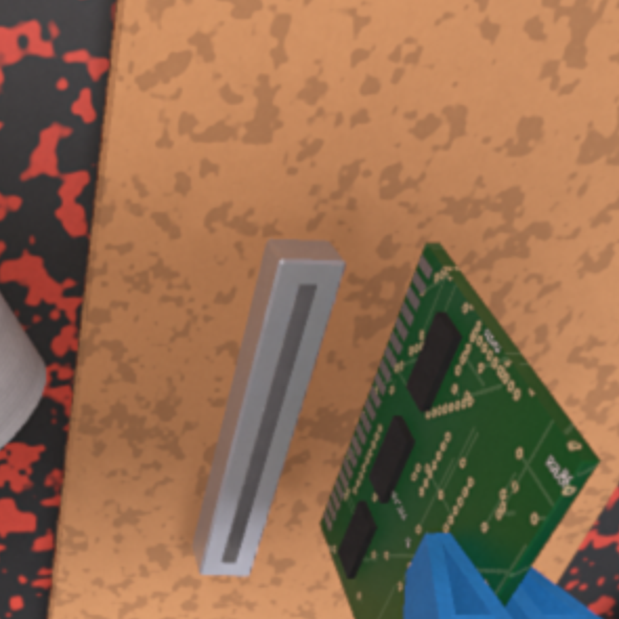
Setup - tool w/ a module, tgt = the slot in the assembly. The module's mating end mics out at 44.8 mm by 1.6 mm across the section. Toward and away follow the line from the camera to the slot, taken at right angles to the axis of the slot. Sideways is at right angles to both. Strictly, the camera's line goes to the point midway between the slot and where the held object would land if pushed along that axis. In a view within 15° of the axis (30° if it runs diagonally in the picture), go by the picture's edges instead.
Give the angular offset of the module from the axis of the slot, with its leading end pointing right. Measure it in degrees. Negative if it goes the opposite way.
3
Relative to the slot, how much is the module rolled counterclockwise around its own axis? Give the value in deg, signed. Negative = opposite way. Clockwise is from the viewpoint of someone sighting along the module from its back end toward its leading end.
2
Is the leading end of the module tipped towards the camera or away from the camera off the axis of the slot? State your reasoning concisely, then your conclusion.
If it were straight, the module would be seen about 37° from end-on
It's seen about 42° from end-on
Its back end leans 42 - 37 = 5° away from the camera, so its leading end points towards the camera
Answer: towards
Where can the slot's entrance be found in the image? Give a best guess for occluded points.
[263, 440]
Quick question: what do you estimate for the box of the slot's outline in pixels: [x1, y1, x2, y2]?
[220, 284, 317, 563]
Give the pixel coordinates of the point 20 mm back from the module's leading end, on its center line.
[420, 503]
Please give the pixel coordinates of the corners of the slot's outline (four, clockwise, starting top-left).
[298, 284], [317, 284], [236, 563], [220, 562]
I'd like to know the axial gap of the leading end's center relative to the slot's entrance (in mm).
2.4 mm
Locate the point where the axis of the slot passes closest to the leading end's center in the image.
[267, 449]
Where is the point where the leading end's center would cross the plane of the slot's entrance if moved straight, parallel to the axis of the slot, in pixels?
[364, 393]
